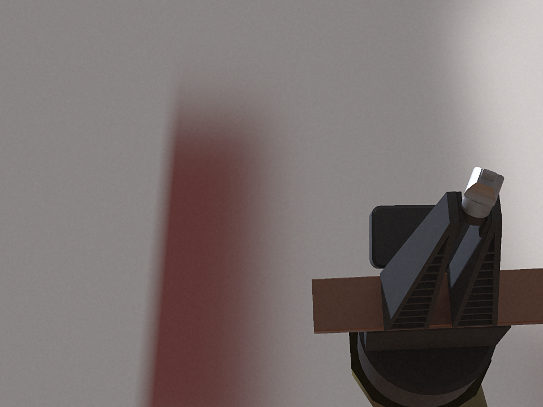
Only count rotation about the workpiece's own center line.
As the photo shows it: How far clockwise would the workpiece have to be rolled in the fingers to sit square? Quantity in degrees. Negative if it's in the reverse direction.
-25
